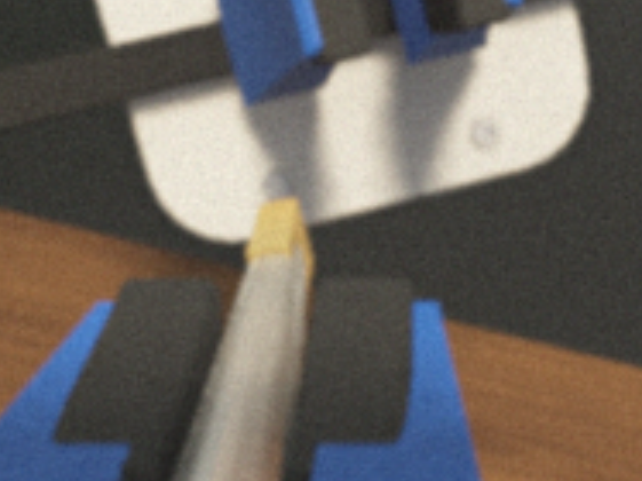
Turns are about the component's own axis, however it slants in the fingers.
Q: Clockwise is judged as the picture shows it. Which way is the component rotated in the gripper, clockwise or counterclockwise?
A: counterclockwise

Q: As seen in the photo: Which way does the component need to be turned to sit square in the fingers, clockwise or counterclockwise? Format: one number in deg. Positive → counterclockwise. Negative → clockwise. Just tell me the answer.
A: -9

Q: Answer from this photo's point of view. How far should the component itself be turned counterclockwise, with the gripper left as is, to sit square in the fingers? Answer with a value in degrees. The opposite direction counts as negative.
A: -9
